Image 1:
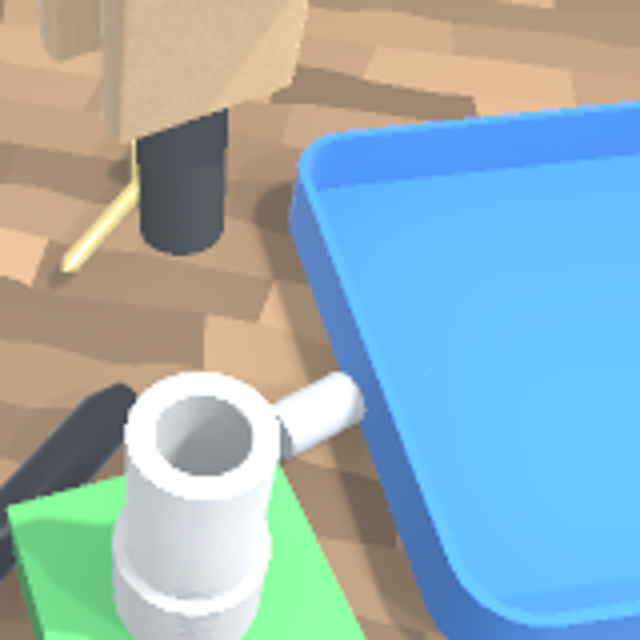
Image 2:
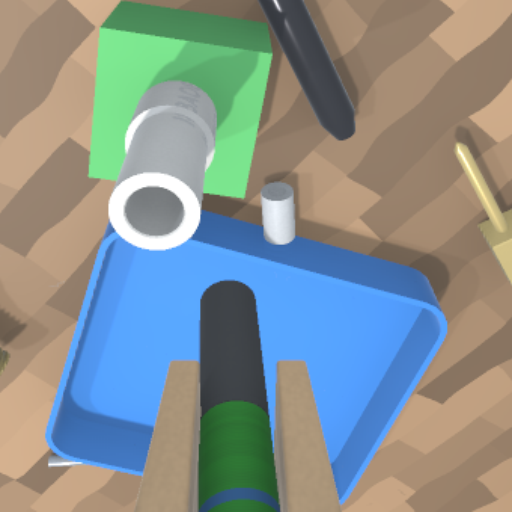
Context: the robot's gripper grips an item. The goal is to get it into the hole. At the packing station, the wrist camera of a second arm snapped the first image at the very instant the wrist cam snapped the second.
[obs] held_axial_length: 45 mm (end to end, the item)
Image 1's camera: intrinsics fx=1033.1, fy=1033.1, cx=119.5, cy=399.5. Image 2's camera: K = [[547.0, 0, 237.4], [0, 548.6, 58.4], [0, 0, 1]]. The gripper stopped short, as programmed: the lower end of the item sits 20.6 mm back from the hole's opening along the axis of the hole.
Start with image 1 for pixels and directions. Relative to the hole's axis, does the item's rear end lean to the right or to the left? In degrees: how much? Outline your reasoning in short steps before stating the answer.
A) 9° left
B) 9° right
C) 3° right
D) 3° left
Leading end at [181, 228]
10 mm back along its center line: [181, 164]
If it were straight, that would be at [185, 167]
The difference has a component of 4.3 px to the left
At about 8.5 px/mm, that's 4.3 / 8.5 = 0.5 mm
Its rear end leans asin(0.5 / 10) = 3° that way, so its leading end points to the right
Final answer: D

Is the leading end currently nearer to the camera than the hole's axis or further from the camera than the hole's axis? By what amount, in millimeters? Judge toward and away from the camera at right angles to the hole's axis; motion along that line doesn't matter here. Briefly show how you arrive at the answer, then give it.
Image 1: leading end at [181, 228], hole at [203, 433]
Image 2: leading end at [227, 301], hole at [154, 212]
Let g be the gap along the axis, d the offset away from image 1's camera, and s the offset to the right in image 1
s ≈ -5.0 mm
In image 1 it looks 25.2 mm out along the axis: 0.57 g + 0.82 d + 0.03 s = 25.2
In image 2 it looks 17.2 mm across the axis (right is positive): 0.94 d - 0.33 s = 17.2
Solving: g = 20.7 mm, d = 16.5 mm
Final answer: further, 16.5 mm

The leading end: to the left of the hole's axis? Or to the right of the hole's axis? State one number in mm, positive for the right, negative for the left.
-5.0

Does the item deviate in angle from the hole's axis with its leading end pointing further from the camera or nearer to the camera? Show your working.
If it were straight, the item would be seen about 46° from end-on
It's seen about 48° from end-on
Its rear end leans 48 - 46 = 2° further from the camera, so its leading end points nearer to the camera
Final answer: nearer

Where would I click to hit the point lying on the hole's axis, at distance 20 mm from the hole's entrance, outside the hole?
[214, 335]

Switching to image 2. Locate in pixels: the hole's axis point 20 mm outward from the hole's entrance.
[139, 278]

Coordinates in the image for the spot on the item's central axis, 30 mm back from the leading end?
[236, 464]

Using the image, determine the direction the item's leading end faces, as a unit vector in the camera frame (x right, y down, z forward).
[-0.06, -0.33, 0.94]

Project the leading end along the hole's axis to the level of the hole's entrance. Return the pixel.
[229, 230]

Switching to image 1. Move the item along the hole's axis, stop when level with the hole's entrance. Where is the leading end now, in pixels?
[174, 334]
